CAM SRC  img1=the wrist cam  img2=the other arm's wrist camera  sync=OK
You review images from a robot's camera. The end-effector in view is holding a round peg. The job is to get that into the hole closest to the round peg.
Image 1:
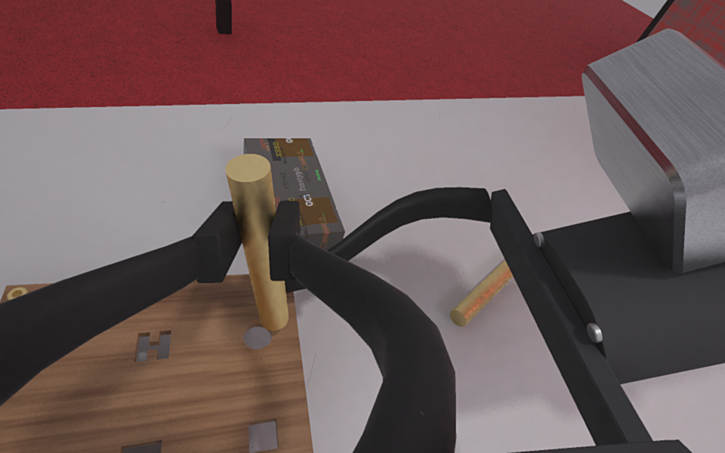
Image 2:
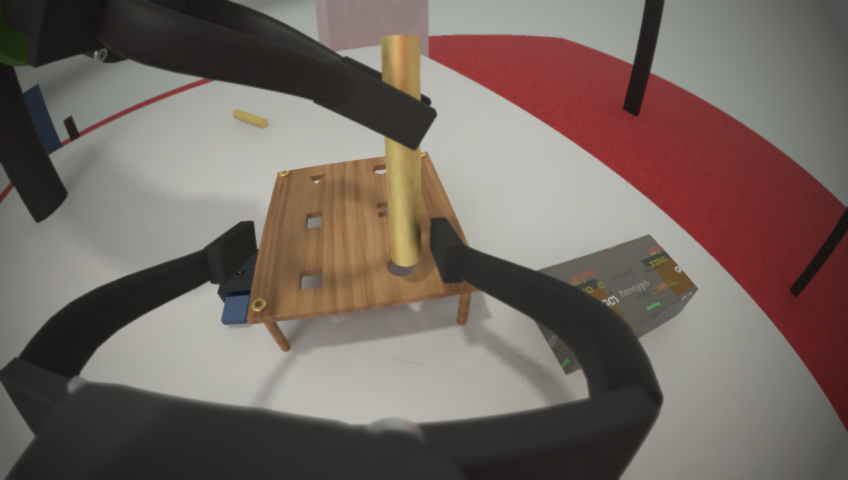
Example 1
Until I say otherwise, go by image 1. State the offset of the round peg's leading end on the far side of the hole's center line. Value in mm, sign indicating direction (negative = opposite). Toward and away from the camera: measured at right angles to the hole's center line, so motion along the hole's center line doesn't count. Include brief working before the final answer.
Image 1: bottom at (274, 318), hole at (257, 335)
Image 2: bottom at (406, 257), hole at (401, 265)
Let g be the gap along the axis, d the offset away from image 1's camera, and s the offset to the right in image 1
s ≈ 5.6 mm
In image 1 it looks 6.9 mm out along the axis: 0.43 g + 0.9 d - 0.03 s = 6.9
In image 2 it looks 3.0 mm out along the axis: 0.68 g - 0.06 d - 0.73 s = 3.0
Solving: g = 10.7 mm, d = 2.8 mm
=> 2.8
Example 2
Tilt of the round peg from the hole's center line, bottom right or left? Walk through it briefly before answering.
Bottom at (274, 318)
50 mm back along its center line: (259, 235)
If it were straight, that would be at (286, 238)
The difference has a component of 27.1 px left
At about 3.4 px/mm, that's 27.1 / 3.4 = 8.0 mm
Its top leans asin(8.0 / 50) = 9° that way, so its bottom points right
=> right
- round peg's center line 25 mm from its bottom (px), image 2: (404, 196)
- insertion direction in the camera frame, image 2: [0.01, 0.73, 0.69]
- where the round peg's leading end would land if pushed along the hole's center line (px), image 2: (407, 276)
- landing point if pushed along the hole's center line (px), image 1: (272, 330)
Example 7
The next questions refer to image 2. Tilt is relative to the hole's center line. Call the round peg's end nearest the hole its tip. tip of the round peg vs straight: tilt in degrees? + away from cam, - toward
-9°
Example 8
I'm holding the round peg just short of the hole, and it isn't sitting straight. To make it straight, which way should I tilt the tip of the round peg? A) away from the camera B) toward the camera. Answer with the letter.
A
